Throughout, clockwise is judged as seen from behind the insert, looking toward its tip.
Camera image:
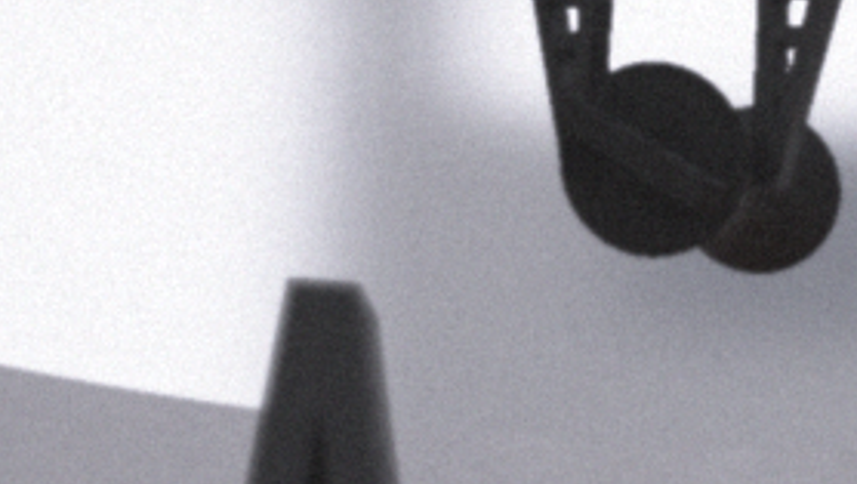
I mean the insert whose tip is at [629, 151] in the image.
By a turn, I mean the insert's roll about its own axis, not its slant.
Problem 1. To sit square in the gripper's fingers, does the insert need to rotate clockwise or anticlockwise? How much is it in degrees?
28° clockwise
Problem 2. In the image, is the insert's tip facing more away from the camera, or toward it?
Toward
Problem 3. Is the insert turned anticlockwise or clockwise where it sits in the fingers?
Anticlockwise
